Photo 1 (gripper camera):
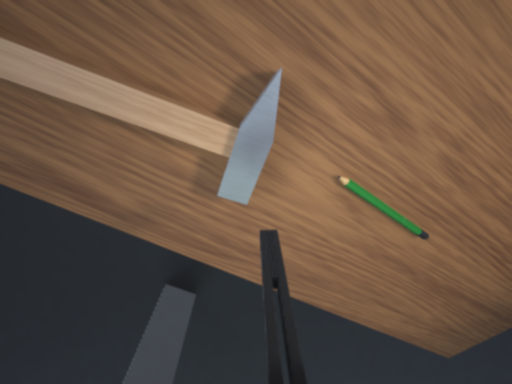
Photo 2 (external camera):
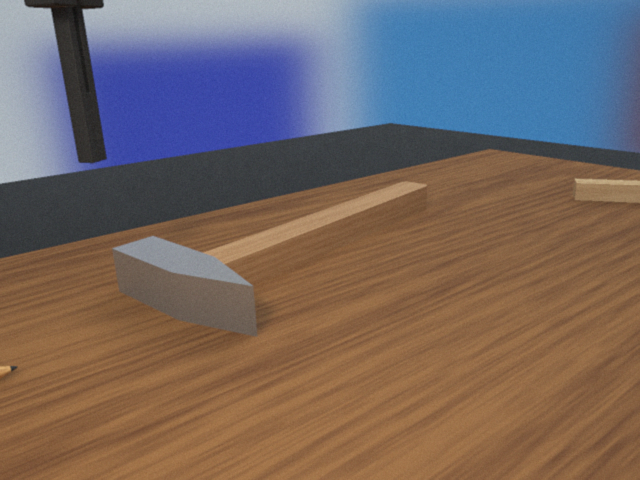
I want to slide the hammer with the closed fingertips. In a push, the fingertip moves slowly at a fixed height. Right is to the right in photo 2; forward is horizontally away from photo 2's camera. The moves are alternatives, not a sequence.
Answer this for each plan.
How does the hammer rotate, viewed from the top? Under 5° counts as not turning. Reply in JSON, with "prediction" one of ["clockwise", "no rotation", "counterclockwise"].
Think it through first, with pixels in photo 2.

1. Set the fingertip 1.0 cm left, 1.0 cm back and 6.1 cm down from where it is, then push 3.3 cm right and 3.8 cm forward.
Center of mass: [201, 272]
Path: [87, 274] to [164, 248]
Looking along the push, its line passes 2.9 cm left of the center of mass.
Pushing on the left turns it clockwise.
Answer: {"prediction": "clockwise"}

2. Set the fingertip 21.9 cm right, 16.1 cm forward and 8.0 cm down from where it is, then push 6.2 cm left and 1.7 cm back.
Center of mass: [201, 272]
Path: [438, 206] to [366, 215]
Looking along the push, its line passes 9.9 cm right of the center of mass.
Pushing on the right turns it counterclockwise.
Answer: {"prediction": "counterclockwise"}

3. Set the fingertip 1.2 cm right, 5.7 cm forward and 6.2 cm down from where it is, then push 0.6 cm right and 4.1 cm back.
Center of mass: [201, 272]
Path: [158, 234] to [150, 256]
Looking along the push, its line passes 2.9 cm right of the center of mass.
Pushing on the right turns it counterclockwise.
Answer: {"prediction": "counterclockwise"}

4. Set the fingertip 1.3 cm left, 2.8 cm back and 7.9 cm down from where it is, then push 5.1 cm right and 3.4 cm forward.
Center of mass: [201, 272]
Path: [74, 319] to [184, 289]
Looking along the push, its line passes 0.1 cm left of the center of mass.
That leaves almost no lever to turn it.
Answer: {"prediction": "no rotation"}
